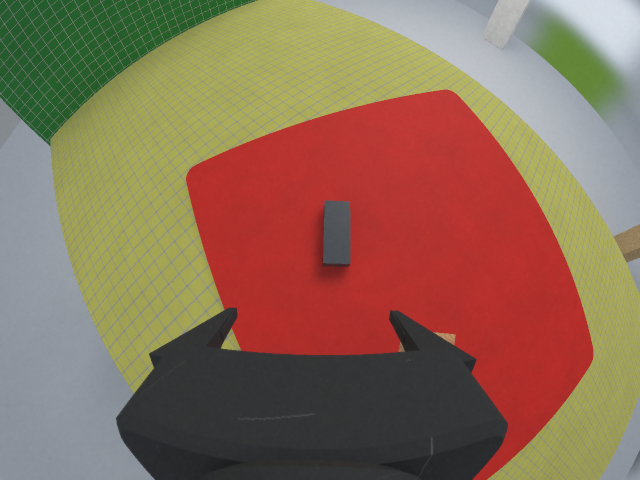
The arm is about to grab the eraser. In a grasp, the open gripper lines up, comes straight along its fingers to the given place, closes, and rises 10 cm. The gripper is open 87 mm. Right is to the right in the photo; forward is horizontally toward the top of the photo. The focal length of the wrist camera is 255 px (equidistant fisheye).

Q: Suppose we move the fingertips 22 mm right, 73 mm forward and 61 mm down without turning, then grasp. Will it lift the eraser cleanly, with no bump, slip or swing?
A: Yes.

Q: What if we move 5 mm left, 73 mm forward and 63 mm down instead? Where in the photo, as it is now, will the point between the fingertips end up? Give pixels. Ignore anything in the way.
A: (307, 229)

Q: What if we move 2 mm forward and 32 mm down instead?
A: (313, 313)

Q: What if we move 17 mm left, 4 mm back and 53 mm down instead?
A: (291, 320)

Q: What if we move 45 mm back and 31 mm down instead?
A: (313, 380)

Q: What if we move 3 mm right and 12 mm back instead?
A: (319, 337)

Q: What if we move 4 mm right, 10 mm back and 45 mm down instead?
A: (319, 329)

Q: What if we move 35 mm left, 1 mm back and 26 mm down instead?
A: (259, 316)

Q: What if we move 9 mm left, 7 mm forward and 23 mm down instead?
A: (299, 305)
